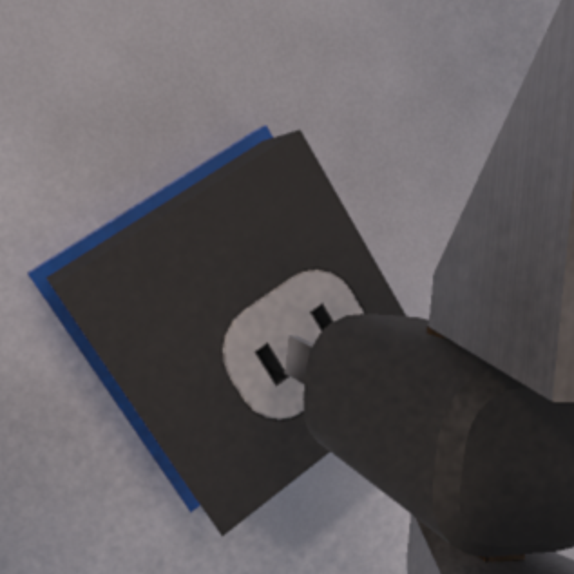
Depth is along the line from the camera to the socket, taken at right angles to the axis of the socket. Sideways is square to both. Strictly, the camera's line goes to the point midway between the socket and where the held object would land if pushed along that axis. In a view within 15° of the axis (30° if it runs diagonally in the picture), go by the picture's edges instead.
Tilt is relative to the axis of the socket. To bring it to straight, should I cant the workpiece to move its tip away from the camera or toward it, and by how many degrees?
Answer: Tip away from the camera, 2°

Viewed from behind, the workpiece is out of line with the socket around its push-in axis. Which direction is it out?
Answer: Clockwise

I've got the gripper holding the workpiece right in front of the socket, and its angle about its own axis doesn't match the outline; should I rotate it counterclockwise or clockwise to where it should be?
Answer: Rotate it 38° counterclockwise.

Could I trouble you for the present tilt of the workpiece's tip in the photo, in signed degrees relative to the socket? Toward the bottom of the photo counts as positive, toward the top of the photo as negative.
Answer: -2°
